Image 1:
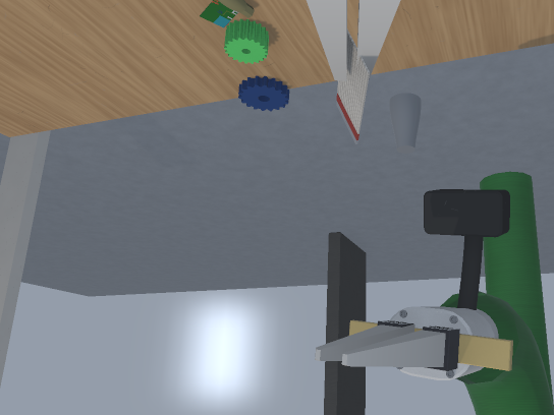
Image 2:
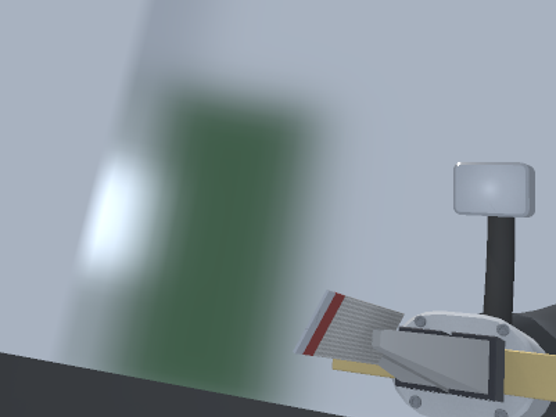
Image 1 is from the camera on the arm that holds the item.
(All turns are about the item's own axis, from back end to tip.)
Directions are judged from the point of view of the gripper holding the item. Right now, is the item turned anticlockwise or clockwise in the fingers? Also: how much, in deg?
anticlockwise, 26 deg

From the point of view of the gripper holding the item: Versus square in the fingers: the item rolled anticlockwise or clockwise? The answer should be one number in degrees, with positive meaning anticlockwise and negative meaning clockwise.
26

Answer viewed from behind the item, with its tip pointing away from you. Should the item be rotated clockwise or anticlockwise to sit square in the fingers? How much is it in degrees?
clockwise, 26 deg
